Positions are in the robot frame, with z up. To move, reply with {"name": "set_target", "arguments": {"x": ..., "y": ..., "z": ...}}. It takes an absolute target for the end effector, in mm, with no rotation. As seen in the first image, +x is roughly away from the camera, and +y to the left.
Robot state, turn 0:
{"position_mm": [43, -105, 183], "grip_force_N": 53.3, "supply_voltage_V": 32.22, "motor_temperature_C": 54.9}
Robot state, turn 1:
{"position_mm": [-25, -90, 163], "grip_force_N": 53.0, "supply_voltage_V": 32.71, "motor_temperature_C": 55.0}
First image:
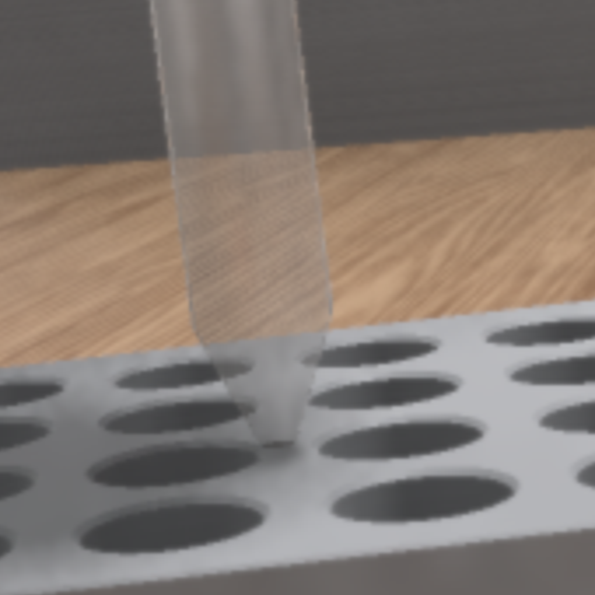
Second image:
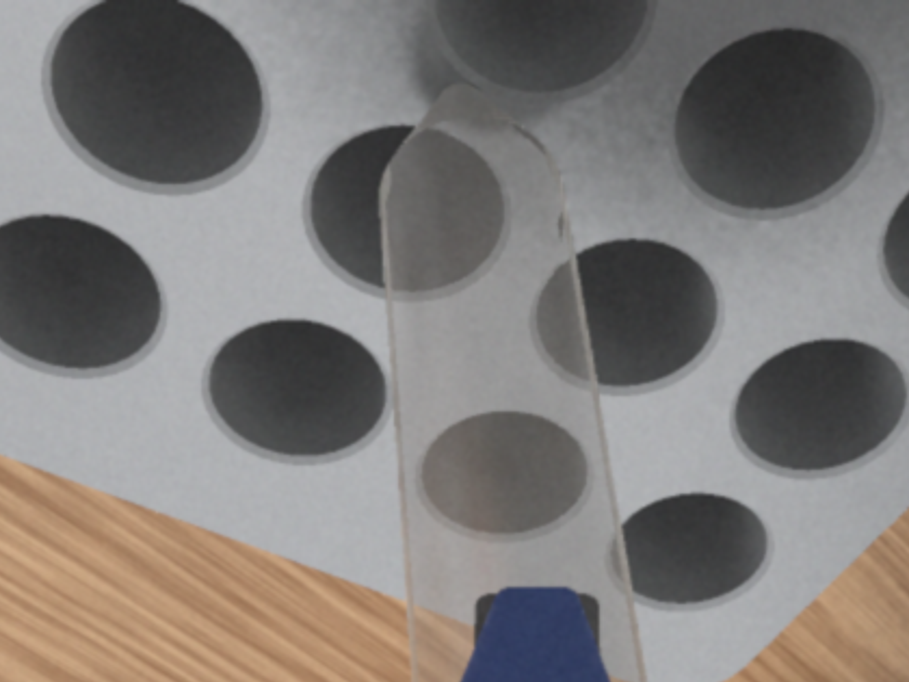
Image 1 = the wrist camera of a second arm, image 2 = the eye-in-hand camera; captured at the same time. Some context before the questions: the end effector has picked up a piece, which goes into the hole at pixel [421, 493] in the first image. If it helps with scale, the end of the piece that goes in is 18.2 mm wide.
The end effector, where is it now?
[-25, -90, 163]
